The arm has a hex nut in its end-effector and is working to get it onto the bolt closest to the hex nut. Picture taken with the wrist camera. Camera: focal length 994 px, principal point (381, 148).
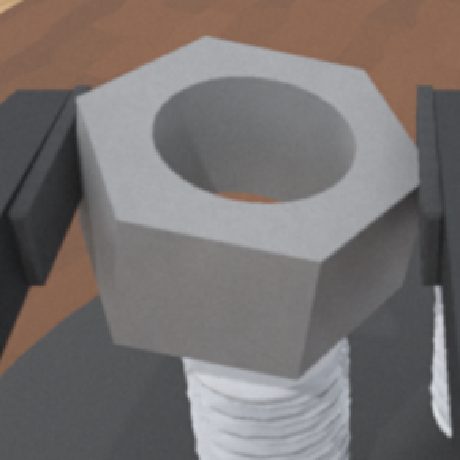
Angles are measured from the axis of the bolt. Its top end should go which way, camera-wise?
Away from the camera.
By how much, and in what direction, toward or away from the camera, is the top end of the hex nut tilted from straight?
7° toward the camera
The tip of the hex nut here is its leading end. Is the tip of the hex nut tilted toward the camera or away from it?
away
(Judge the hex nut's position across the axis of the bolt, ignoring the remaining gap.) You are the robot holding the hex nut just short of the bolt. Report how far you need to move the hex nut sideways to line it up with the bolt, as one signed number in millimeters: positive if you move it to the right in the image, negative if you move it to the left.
+2.4 mm
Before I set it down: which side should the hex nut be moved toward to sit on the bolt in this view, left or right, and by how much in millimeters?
Right, 2.4 millimeters
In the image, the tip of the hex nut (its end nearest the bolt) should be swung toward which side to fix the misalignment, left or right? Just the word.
right
